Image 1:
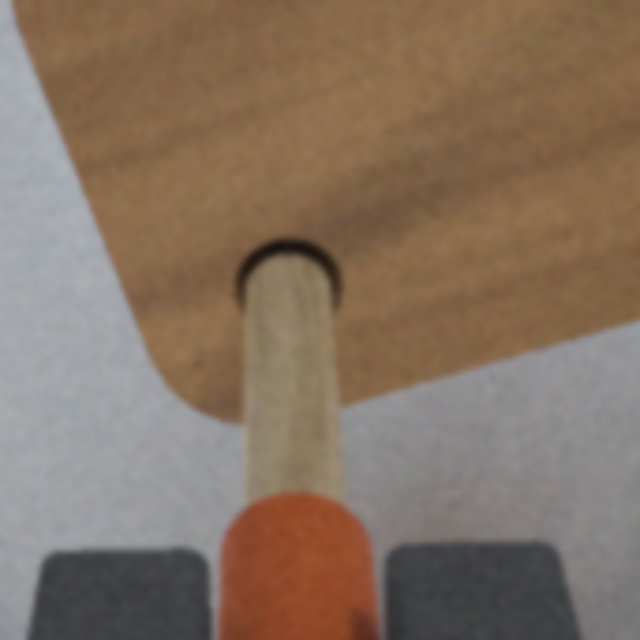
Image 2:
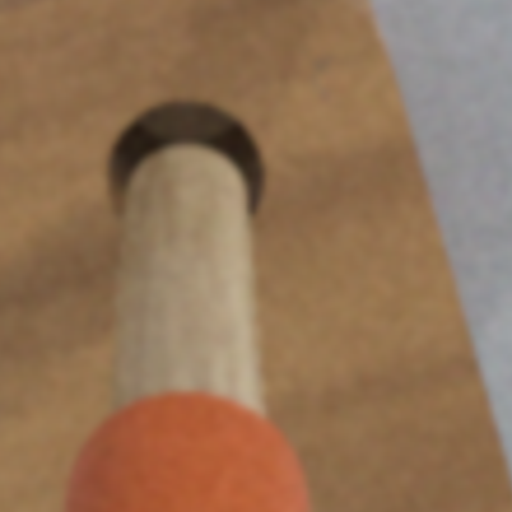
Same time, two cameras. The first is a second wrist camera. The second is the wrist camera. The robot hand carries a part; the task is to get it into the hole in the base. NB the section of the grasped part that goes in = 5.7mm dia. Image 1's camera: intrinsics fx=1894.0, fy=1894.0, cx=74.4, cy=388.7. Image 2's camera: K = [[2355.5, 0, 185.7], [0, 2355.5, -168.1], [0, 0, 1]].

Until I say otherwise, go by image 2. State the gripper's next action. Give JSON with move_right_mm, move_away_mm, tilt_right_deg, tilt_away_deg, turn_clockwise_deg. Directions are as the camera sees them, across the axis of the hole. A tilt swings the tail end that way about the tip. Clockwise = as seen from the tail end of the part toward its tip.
{"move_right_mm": -0.1, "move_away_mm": -0.6, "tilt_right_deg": 0, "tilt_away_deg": 0, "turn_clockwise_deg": 0}
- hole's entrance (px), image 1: (288, 288)
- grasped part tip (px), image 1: (288, 291)
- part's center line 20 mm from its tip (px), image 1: (292, 431)
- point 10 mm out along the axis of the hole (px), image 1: (291, 352)
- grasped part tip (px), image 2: (186, 201)
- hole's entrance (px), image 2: (185, 177)
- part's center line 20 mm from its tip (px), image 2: (186, 355)
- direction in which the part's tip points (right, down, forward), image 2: [0.00, -0.14, 0.99]
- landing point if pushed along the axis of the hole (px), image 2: (186, 190)
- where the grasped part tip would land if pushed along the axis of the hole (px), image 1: (287, 280)
